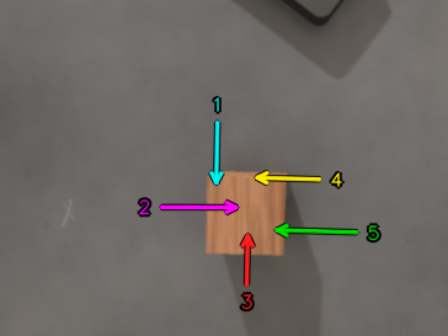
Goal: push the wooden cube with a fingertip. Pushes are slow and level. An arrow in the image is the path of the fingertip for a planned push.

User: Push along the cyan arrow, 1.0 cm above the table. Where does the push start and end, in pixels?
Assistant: From (217, 122) to (216, 182)

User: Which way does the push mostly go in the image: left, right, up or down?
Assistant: down

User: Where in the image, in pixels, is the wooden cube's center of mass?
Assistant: (249, 210)

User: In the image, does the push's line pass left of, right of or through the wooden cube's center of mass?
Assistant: Left of it

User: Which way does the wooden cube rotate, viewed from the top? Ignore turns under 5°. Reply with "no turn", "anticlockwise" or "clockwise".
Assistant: anticlockwise
